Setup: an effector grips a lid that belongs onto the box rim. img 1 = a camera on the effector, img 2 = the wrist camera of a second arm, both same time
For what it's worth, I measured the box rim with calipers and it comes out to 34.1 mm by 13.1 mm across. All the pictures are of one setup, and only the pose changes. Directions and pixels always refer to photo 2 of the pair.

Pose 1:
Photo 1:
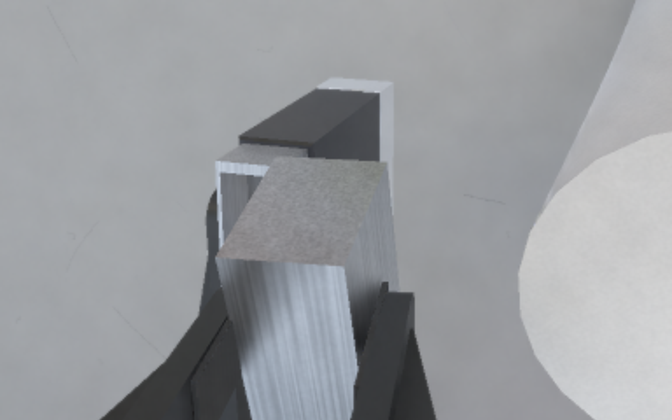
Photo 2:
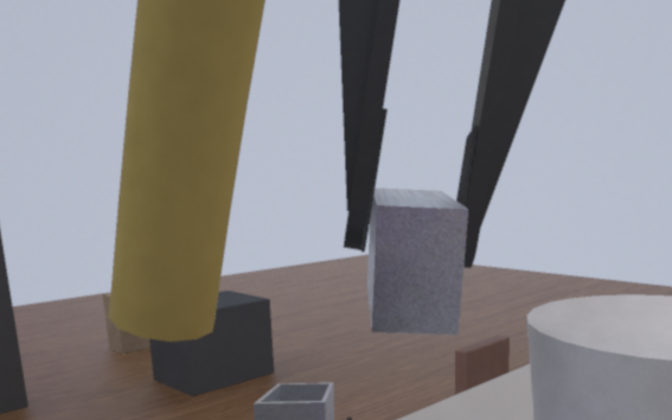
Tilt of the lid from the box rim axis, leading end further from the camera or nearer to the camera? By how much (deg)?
Further, 15.7°

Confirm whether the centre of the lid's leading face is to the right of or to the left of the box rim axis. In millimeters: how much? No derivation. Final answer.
Right, 24 mm

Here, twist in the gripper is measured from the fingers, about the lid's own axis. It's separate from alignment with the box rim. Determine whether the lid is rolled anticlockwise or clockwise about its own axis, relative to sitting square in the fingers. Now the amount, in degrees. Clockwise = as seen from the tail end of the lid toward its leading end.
Anticlockwise, 2.3°

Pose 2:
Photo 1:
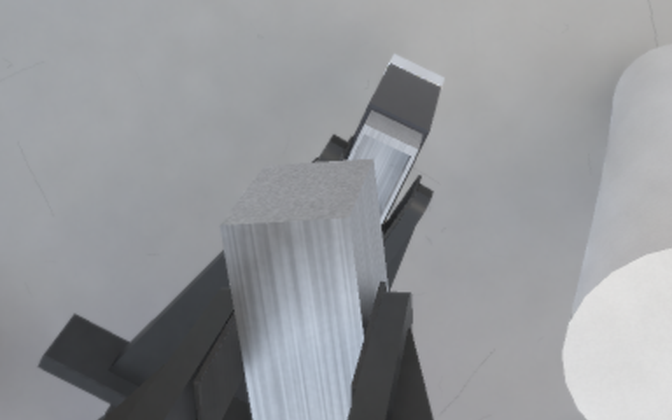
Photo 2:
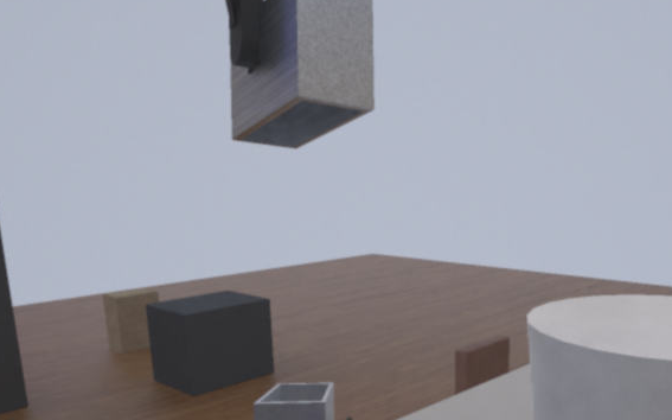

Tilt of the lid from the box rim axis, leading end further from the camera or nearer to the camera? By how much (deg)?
Further, 0.5°

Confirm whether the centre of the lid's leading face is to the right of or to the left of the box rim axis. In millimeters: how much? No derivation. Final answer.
Right, 1 mm

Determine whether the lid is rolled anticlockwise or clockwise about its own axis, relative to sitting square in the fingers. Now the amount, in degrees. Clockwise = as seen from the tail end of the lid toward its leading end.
Anticlockwise, 4.9°
